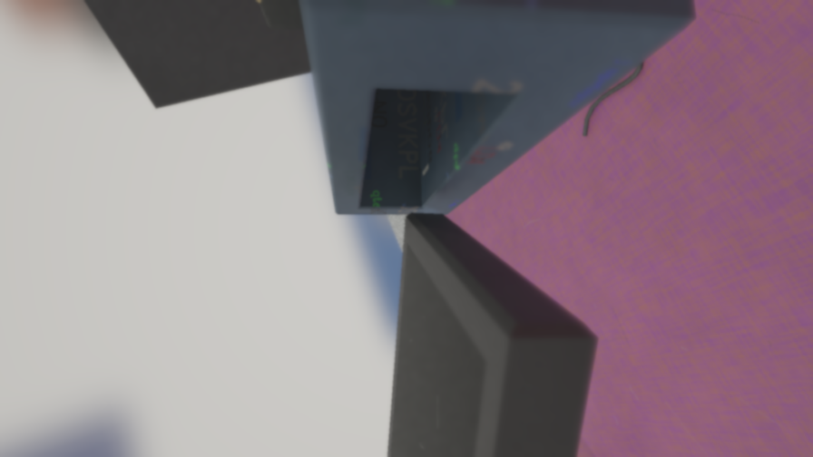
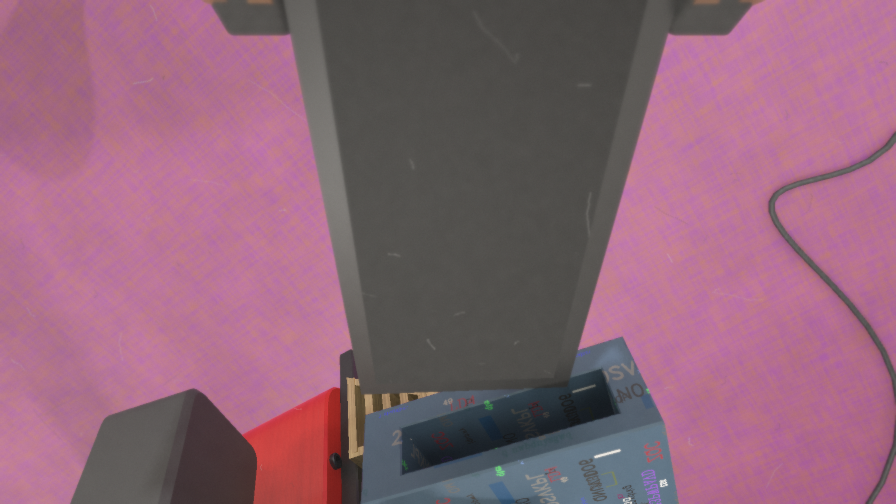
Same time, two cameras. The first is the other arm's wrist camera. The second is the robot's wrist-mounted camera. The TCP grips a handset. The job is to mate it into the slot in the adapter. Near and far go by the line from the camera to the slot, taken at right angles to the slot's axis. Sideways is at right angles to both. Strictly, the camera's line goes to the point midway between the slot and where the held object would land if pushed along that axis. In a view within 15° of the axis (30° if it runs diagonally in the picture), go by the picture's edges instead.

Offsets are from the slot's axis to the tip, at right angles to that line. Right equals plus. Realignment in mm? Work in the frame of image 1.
-7.4 mm
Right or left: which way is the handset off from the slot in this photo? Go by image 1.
It's off to the right.
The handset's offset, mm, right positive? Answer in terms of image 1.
7.4 mm
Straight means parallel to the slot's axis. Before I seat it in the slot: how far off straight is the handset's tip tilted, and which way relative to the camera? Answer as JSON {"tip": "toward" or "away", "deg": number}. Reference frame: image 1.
{"tip": "toward", "deg": 20}
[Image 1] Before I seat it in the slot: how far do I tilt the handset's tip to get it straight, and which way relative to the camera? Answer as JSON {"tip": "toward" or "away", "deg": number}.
{"tip": "away", "deg": 20}
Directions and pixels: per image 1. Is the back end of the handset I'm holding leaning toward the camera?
No.
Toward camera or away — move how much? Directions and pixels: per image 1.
3.8 mm away from the camera.
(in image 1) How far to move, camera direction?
3.8 mm away from the camera.
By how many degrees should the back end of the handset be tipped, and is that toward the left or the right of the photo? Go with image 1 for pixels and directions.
7°, toward the right.
